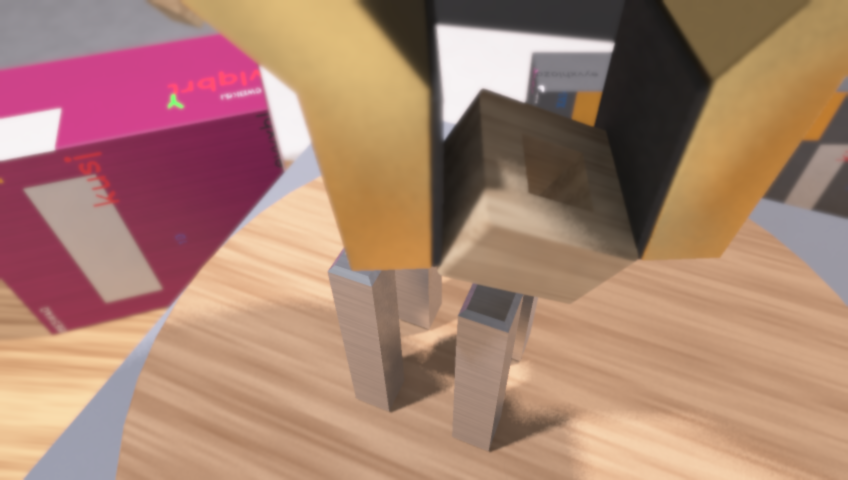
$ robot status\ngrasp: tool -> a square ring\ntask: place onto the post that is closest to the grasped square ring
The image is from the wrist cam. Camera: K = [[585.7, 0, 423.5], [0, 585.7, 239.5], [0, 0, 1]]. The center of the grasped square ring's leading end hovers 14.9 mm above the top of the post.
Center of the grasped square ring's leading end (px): [502, 225]
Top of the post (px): [491, 300]
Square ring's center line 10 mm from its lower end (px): [547, 182]
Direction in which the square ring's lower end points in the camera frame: [-0.41, 0.48, 0.77]
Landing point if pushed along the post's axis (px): [493, 294]
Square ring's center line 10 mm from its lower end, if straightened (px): [509, 166]
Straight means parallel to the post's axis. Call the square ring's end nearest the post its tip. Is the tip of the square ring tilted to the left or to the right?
The tip is tilted to the left.
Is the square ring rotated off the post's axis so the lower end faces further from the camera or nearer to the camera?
Further
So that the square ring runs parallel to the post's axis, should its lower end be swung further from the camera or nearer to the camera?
Nearer
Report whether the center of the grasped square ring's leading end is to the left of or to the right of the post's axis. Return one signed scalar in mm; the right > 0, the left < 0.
0
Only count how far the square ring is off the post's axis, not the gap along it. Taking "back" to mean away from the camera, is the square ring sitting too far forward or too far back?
too far back
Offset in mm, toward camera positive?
-1 mm
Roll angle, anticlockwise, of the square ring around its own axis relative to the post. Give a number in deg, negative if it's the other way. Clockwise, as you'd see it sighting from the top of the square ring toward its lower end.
25
